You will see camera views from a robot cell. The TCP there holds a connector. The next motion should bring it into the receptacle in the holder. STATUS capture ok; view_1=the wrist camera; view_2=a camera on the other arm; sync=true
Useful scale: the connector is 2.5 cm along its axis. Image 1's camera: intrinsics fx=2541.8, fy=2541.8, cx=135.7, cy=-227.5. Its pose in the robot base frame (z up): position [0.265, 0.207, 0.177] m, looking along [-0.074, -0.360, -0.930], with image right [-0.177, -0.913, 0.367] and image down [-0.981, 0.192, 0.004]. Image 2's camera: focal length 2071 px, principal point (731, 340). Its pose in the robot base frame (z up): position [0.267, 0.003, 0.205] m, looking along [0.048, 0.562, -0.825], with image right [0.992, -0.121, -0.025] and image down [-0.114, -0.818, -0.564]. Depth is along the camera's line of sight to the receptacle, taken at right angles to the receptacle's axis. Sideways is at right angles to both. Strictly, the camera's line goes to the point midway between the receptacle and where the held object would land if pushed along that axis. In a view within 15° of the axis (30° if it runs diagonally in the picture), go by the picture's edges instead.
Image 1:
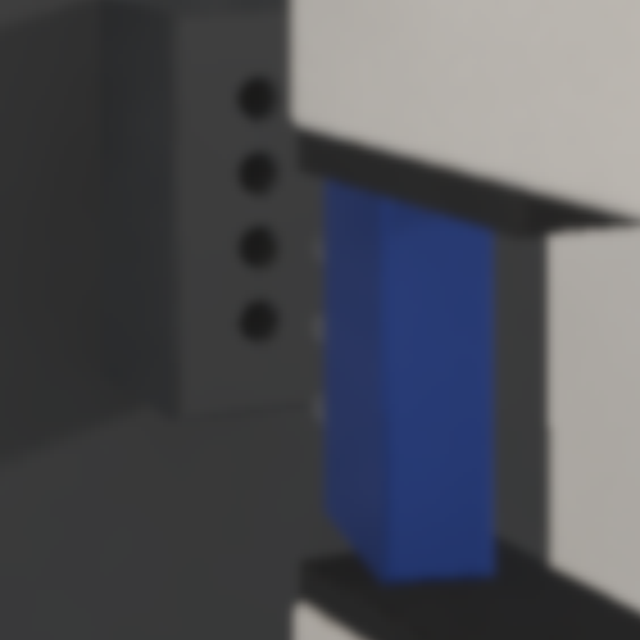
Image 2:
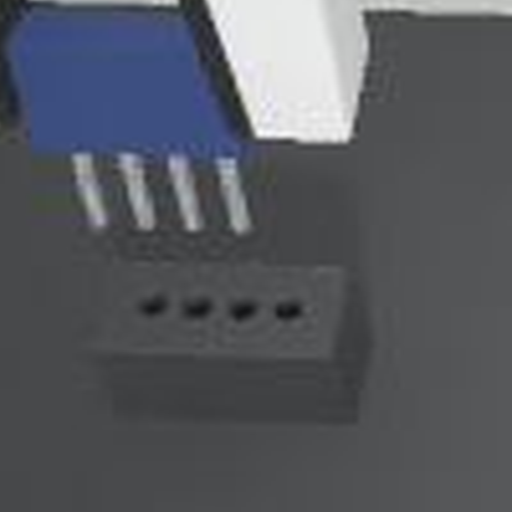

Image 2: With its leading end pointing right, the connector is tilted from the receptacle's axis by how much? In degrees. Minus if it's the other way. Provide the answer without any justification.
-6

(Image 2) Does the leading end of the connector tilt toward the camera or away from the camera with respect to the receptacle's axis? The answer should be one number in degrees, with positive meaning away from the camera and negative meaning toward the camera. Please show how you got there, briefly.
Leading end at (170, 223)
20 mm back along its center line: (129, 69)
If it were straight, that would be at (119, 98)
The difference has a component of 27.2 px away from the camera
At about 7.4 px/mm, that's 27.2 / 7.4 = 3.7 mm
Its tail end leans asin(3.7 / 20) = 11° that way, so its leading end points toward the camera
Answer: -11
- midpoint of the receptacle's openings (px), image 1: (258, 211)
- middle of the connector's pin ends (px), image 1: (327, 286)
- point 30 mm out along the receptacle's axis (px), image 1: (475, 297)
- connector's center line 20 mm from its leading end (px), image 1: (413, 361)
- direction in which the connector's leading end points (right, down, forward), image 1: [-0.17, -0.01, 0.99]
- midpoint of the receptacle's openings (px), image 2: (219, 306)
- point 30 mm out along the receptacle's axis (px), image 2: (150, 131)
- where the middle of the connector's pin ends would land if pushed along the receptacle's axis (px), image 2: (200, 296)
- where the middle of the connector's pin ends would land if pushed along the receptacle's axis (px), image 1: (241, 249)

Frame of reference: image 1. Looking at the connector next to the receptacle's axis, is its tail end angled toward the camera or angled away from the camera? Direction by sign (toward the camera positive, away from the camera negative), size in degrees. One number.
11
